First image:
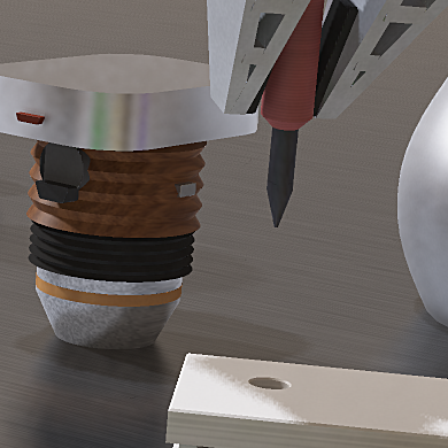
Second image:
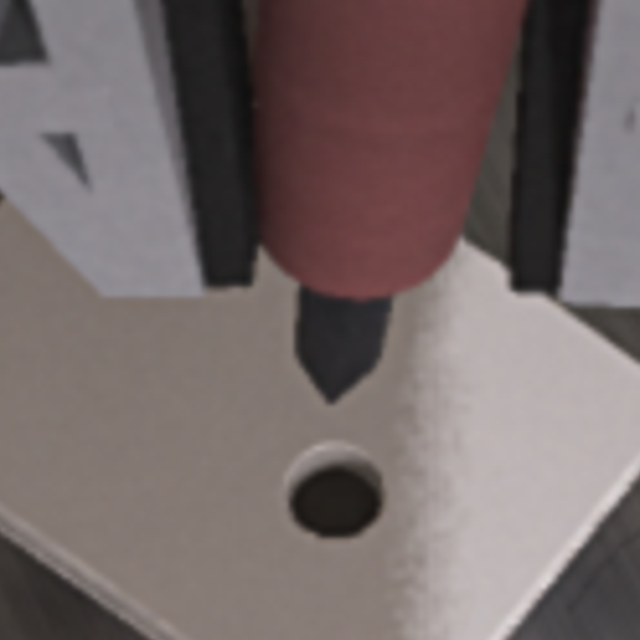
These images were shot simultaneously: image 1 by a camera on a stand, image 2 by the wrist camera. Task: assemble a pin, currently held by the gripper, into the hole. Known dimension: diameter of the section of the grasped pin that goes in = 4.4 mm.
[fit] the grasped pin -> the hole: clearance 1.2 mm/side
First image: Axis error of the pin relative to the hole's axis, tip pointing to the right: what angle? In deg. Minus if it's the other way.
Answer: 0
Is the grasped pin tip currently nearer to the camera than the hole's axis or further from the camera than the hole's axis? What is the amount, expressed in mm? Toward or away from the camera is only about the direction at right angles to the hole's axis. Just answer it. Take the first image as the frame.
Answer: 1.8 mm further
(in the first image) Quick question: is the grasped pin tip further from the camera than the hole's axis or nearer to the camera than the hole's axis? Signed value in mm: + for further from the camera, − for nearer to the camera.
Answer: +1.8
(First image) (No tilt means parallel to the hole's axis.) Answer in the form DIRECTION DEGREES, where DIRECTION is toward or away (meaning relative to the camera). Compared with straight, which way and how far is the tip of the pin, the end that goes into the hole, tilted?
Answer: away 7
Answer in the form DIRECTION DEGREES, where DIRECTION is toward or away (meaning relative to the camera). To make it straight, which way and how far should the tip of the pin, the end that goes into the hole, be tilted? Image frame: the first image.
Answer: toward 7
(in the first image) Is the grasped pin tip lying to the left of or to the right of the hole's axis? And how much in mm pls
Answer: 1.2 mm left
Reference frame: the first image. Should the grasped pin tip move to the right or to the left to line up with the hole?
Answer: Right
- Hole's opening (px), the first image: (269, 383)
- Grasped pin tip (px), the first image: (276, 226)
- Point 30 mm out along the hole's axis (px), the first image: (284, 212)
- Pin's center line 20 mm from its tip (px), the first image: (286, 113)
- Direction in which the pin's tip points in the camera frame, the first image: [-0.06, 0.95, 0.32]
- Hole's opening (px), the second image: (335, 491)
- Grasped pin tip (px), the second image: (330, 398)
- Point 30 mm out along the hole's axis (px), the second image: (331, 343)
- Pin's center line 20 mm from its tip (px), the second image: (358, 208)
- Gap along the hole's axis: 27.0 mm
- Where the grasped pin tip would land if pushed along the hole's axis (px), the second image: (334, 520)
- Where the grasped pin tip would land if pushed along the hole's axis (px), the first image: (262, 379)
